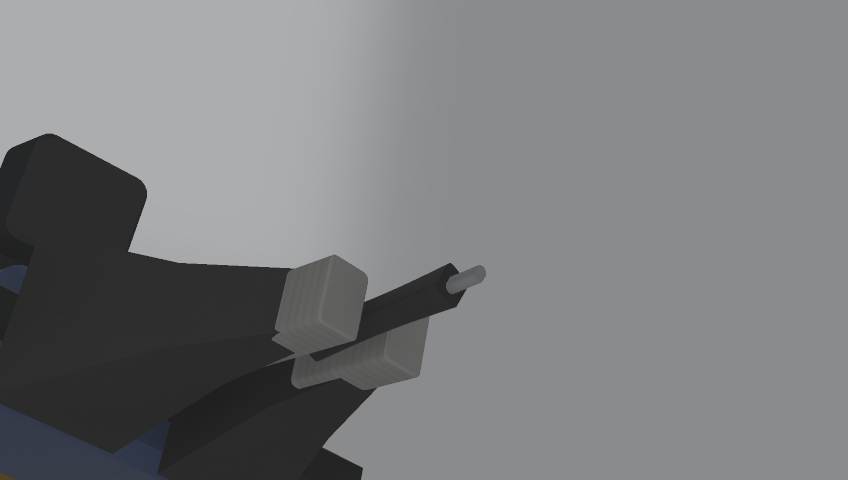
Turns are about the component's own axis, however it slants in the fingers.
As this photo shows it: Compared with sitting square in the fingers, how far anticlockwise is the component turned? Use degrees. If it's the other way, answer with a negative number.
-23.8
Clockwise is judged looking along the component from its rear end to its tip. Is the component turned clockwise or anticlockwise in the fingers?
Anticlockwise
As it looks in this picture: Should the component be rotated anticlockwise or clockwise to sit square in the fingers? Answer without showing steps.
Anticlockwise
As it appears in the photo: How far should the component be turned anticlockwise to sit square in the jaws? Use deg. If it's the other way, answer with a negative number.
23.8
